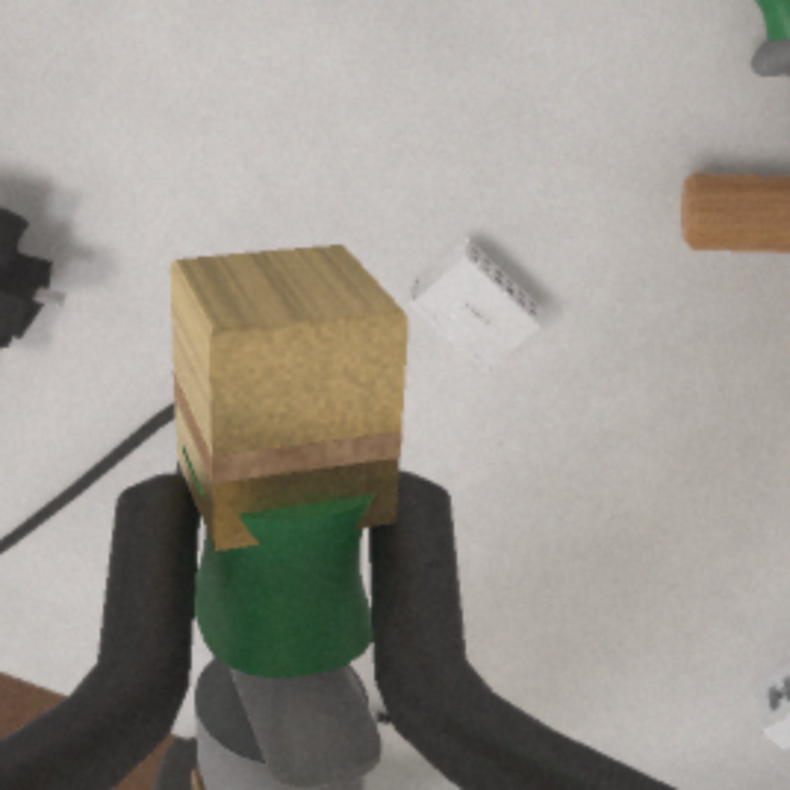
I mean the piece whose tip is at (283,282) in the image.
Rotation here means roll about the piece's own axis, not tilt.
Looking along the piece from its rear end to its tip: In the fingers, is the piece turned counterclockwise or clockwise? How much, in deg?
17 deg clockwise
